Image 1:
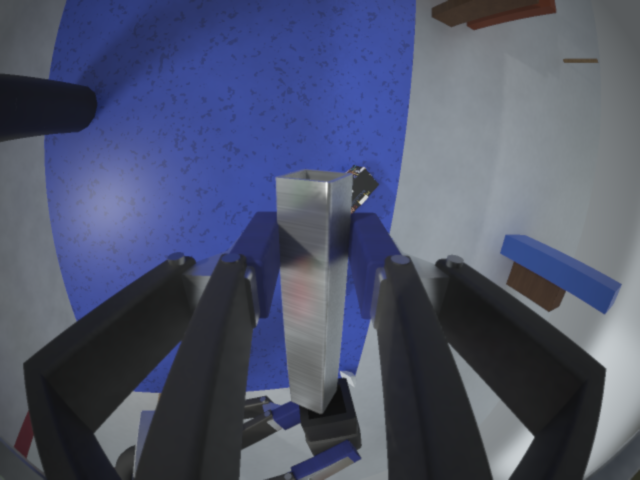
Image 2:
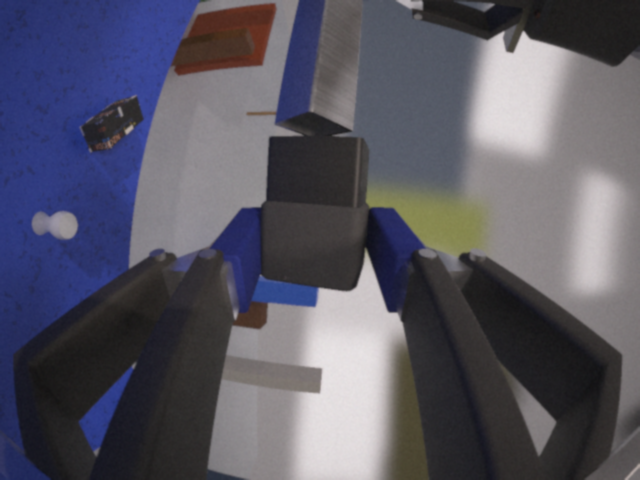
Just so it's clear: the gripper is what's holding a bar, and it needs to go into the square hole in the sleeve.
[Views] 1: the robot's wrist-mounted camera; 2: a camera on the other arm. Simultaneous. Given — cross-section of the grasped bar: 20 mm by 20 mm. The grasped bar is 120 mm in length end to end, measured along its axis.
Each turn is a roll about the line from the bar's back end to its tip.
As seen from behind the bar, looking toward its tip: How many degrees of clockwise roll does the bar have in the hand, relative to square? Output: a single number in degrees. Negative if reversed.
27
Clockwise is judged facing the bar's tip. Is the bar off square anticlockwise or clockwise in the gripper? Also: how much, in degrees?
27° anticlockwise
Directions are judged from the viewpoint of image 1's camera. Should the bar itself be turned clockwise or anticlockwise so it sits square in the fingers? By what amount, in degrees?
27° anticlockwise
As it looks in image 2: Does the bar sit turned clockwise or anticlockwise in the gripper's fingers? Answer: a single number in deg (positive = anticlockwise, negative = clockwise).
27
